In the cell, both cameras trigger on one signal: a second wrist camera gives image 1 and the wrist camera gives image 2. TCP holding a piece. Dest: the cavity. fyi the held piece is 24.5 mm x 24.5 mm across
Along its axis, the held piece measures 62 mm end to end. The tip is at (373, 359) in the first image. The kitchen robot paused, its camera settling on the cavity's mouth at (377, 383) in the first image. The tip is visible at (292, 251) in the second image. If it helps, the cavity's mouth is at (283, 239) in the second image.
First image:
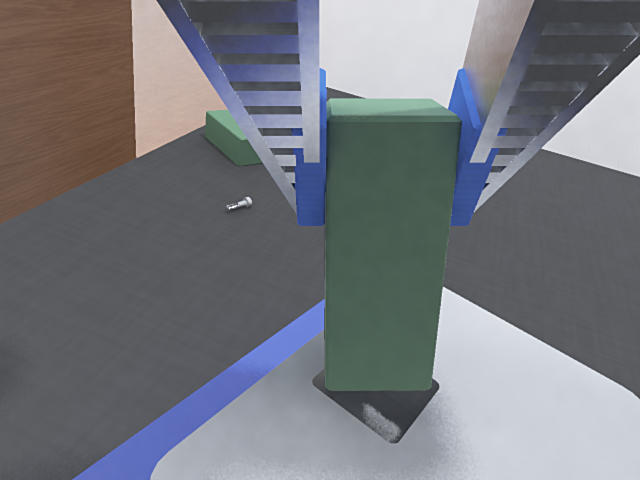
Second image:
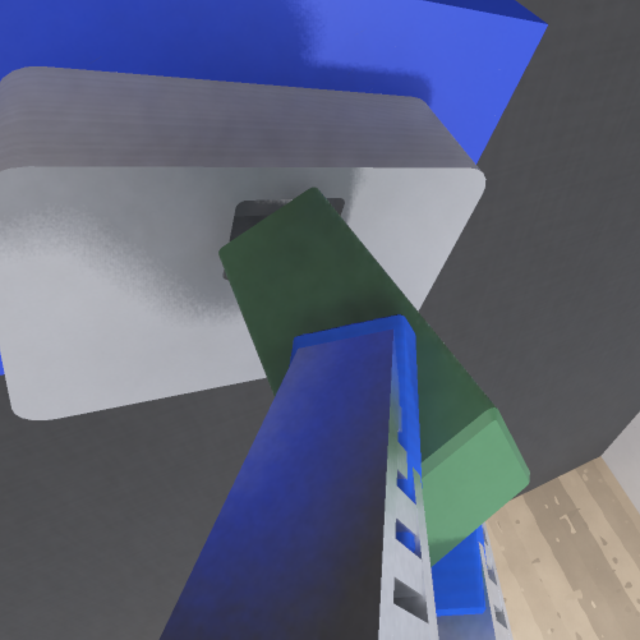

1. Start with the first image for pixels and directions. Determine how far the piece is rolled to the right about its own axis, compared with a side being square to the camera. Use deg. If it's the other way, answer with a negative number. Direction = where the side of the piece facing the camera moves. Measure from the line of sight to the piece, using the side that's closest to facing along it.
8
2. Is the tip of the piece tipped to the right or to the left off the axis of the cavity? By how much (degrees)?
Right, 13°
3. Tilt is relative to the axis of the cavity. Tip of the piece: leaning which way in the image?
Right
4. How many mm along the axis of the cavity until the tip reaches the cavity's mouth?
6.7 mm
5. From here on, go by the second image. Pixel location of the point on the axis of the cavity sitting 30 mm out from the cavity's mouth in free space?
(322, 348)
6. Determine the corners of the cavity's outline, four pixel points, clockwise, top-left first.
(236, 200), (346, 197), (321, 271), (221, 281)
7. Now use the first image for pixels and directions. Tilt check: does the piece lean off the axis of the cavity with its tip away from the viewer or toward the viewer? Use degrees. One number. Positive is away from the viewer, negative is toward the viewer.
-5
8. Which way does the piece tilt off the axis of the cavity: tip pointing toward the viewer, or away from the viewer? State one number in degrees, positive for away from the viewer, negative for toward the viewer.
-5
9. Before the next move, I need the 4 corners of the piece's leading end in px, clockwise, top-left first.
(327, 333), (410, 333), (427, 390), (329, 390)
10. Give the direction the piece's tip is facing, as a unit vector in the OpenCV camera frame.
[0.00, 0.92, 0.40]
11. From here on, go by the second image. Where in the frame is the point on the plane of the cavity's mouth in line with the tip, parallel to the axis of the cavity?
(284, 230)
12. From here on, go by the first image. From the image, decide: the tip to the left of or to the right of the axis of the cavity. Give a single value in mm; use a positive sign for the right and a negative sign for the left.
-3.0
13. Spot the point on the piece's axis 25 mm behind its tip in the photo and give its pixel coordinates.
(378, 271)
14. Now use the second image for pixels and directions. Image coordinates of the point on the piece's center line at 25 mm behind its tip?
(336, 324)
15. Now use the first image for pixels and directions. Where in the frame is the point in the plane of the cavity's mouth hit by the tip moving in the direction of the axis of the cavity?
(367, 377)
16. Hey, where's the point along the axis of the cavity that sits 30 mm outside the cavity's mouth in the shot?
(409, 293)
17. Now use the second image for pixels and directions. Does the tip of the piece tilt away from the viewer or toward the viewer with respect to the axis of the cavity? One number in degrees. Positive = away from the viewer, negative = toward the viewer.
12
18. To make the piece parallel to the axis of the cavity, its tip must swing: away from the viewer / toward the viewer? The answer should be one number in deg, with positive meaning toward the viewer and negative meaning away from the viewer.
12
